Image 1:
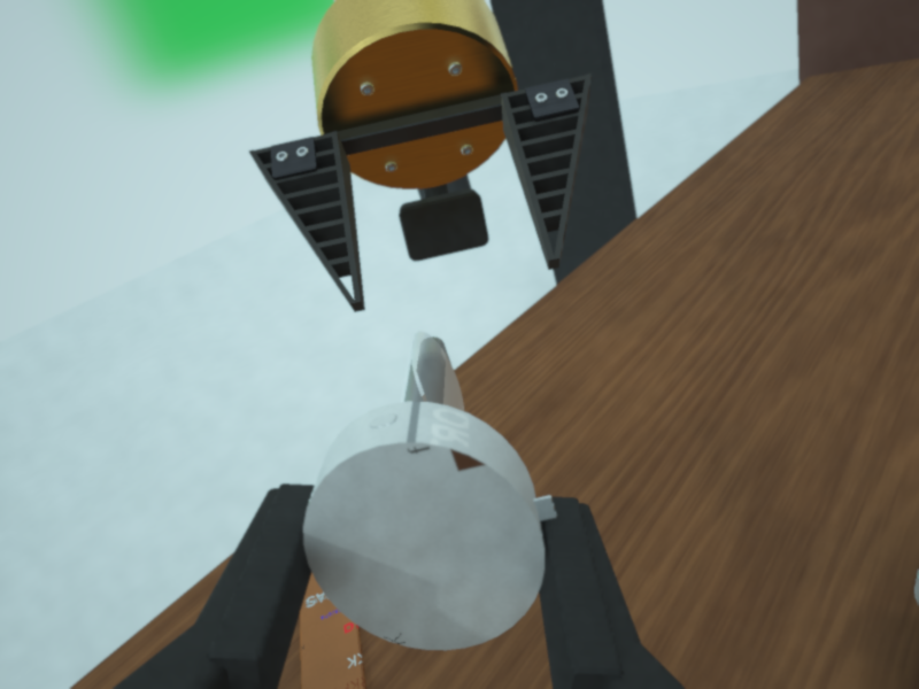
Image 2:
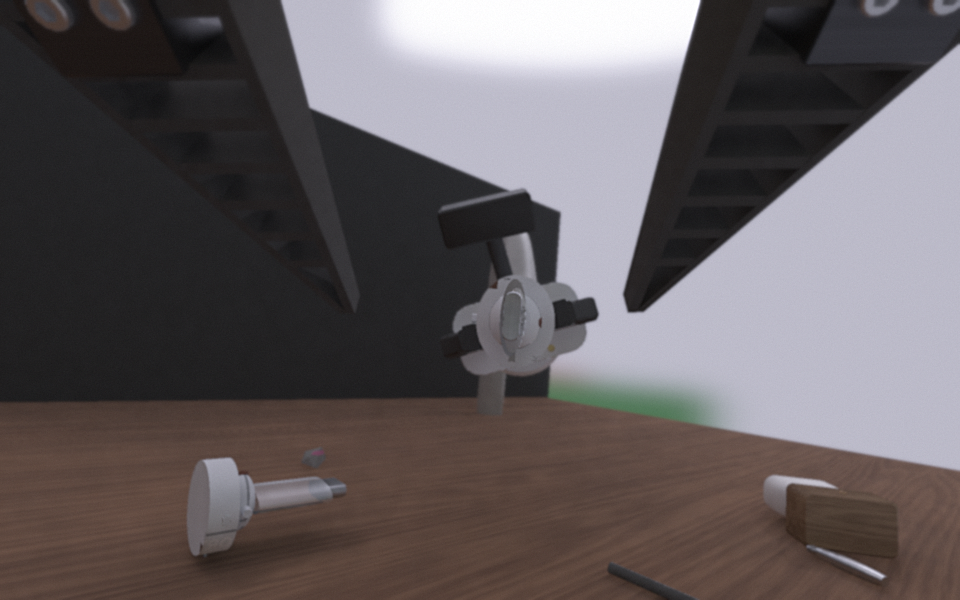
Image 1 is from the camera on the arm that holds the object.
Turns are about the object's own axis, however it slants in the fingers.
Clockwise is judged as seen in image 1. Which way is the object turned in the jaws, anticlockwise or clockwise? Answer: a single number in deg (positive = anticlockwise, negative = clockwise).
19.7
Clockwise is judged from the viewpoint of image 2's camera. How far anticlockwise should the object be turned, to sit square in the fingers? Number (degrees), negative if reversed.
19.7
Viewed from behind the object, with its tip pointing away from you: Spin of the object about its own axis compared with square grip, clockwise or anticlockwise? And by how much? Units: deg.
Anticlockwise, 19.7 degrees
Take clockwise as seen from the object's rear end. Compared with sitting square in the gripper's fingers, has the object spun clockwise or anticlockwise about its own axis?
Anticlockwise
